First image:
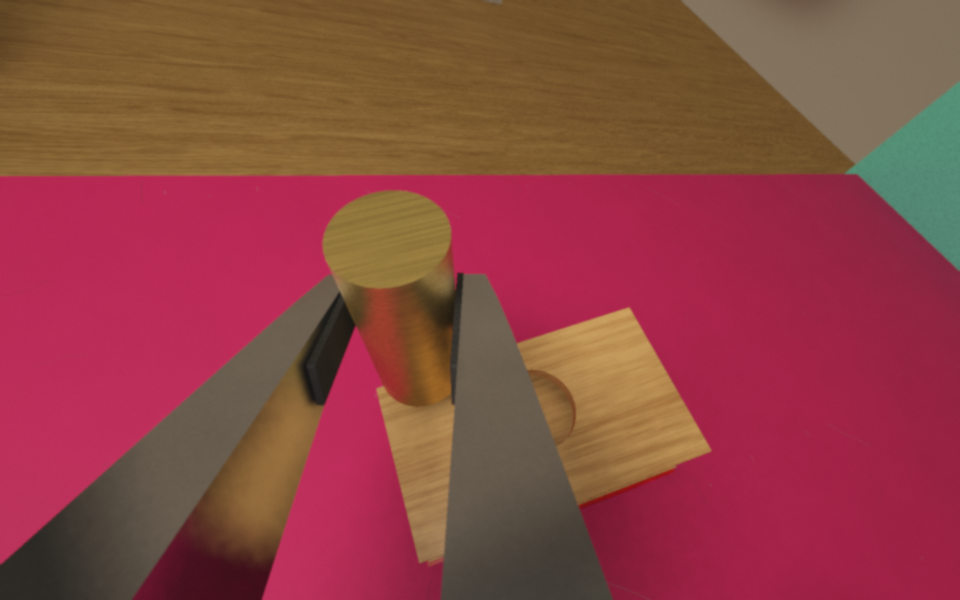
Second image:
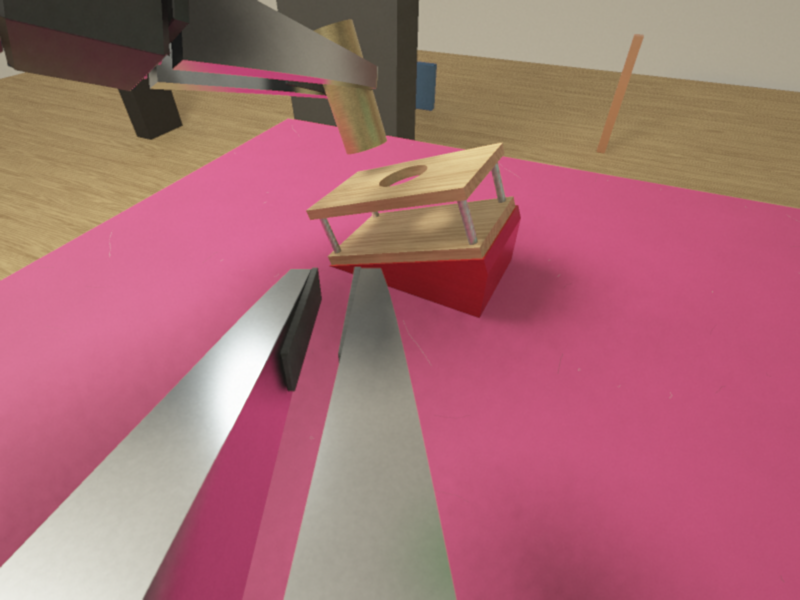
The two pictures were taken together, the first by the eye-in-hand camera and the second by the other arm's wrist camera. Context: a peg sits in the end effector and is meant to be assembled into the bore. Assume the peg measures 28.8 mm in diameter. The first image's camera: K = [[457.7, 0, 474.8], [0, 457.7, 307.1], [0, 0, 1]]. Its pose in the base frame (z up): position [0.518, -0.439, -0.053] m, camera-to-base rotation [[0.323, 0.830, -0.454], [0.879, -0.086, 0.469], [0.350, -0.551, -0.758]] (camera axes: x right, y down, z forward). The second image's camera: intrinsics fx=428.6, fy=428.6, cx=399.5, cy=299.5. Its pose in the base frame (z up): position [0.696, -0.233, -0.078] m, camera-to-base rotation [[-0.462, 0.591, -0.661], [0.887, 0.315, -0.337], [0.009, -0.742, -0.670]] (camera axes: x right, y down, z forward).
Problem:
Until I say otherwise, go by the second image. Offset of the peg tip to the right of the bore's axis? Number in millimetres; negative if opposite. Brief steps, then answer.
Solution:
Tip at (366, 147), bore at (402, 175)
Gap along the axis ≈ 16.1 mm
Pushed straight in, it lands at (375, 169)
Its miss has a component of 24.1 px left
Scale that way ≈ 1.55 px/mm
Offset = 24.1 / 1.55 = 15.5 mm
Final answer: -15.5
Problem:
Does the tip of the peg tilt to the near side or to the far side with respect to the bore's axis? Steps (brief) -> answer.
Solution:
If it were straight, the peg would be seen about 80° from end-on
It's seen about 82° from end-on
Its tail end leans 82 - 80 = 2° to the far side, so its tip points to the near side
Final answer: Near side
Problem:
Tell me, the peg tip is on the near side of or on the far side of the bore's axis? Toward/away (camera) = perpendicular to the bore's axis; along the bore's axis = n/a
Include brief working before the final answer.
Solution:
The second image: tip at (366, 147), bore at (402, 175)
The first image: tip at (420, 367), bore at (534, 409)
Let g be the gap along the axis, d the offset away from the second image's camera, and s the offset to the right in the second image
s ≈ -15.6 mm
In the second image it looks 25.4 mm out along the axis: 0.97 g + 0.25 d + 0.01 s = 25.4
In the first image it looks -41.9 mm across the axis (right is positive): -0.98 d + 0.21 s = -41.9
Solving: g = 16.2 mm, d = 39.4 mm
Final answer: Far side
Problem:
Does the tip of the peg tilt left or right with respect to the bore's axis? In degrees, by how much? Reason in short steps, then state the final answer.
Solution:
Tip at (366, 147)
50 mm back along its center line: (341, 65)
If it were straight, that would be at (337, 66)
The difference has a component of 4.1 px right
At about 1.63 px/mm, that's 4.1 / 1.63 = 2.5 mm
Its tail end leans asin(2.5 / 50) = 3° that way, so its tip points left
Final answer: Left, 3 degrees
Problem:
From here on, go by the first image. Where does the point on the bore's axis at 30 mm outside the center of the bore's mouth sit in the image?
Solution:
(544, 382)
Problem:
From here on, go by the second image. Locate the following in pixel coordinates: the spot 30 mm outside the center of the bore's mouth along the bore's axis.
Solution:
(386, 125)
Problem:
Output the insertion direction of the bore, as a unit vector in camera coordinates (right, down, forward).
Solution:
[0.32, 0.81, 0.49]
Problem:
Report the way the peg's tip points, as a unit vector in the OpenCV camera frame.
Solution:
[0.28, 0.84, 0.46]
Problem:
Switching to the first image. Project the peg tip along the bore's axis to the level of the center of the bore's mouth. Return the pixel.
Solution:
(425, 383)
